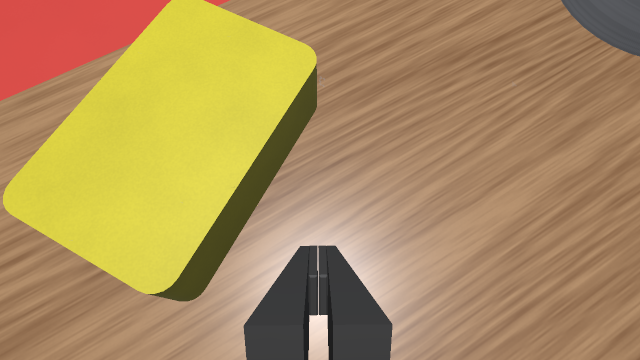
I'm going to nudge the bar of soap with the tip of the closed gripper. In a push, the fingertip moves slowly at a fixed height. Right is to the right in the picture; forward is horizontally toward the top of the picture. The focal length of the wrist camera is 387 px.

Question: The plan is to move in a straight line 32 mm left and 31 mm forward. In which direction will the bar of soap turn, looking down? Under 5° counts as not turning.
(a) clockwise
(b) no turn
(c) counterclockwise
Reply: b

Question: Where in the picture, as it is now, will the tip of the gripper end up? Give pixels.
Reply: (221, 168)

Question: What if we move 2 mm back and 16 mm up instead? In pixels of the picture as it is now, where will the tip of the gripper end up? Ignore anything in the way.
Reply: (317, 262)

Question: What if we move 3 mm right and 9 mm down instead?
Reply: (325, 267)

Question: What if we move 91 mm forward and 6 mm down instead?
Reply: (318, 39)
